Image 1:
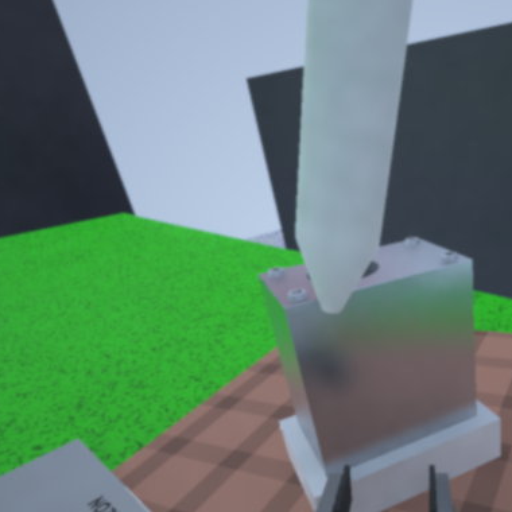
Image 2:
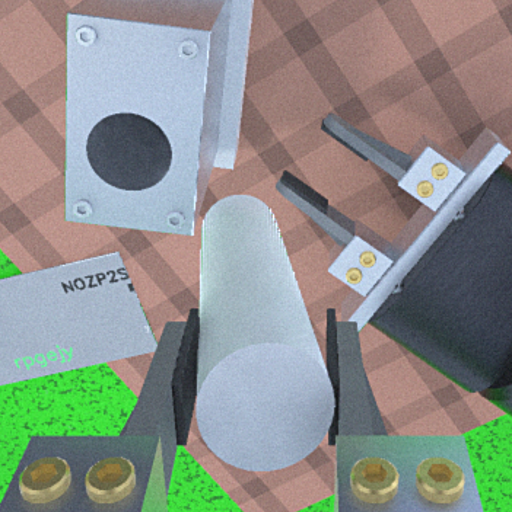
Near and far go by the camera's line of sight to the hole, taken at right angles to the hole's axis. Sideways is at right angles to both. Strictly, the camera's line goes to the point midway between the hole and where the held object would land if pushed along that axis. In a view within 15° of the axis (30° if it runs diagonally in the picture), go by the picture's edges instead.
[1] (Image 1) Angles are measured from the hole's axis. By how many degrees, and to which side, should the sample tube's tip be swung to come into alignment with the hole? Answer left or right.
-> 15.1 degrees, right
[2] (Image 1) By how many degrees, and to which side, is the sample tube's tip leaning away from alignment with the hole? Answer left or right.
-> 15.1 degrees, left
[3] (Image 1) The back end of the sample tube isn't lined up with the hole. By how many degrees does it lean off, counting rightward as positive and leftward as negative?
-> +15.1°
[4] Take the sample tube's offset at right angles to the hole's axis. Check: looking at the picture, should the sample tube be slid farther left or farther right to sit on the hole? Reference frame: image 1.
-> Farther right
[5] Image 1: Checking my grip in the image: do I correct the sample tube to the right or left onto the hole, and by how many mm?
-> Right, 6 mm
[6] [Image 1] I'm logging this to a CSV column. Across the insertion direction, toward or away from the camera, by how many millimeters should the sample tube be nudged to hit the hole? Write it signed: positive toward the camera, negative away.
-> -35
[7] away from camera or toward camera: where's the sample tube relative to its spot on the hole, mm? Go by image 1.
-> toward camera, 35 mm
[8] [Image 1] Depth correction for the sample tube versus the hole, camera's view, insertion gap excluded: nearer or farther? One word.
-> farther
